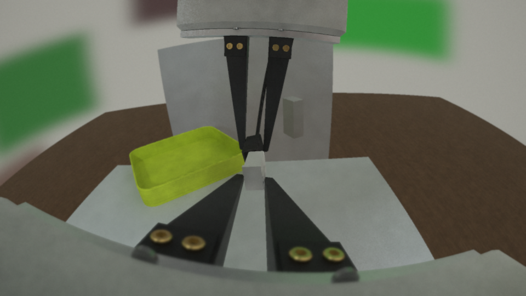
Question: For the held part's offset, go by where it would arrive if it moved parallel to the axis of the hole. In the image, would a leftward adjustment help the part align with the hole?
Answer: Yes
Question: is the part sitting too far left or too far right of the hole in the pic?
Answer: too far right
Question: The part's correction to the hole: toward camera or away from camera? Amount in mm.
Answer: Away from camera, 14.1 mm.
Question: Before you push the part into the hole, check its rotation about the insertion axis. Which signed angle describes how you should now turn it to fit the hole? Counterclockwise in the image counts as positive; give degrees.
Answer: +8°
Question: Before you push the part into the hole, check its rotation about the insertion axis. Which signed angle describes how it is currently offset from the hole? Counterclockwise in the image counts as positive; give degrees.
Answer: -8°
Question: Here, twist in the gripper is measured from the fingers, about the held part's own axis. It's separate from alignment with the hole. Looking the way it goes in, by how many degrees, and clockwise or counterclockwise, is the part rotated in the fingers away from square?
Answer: It's rotated 12° counterclockwise away from square.
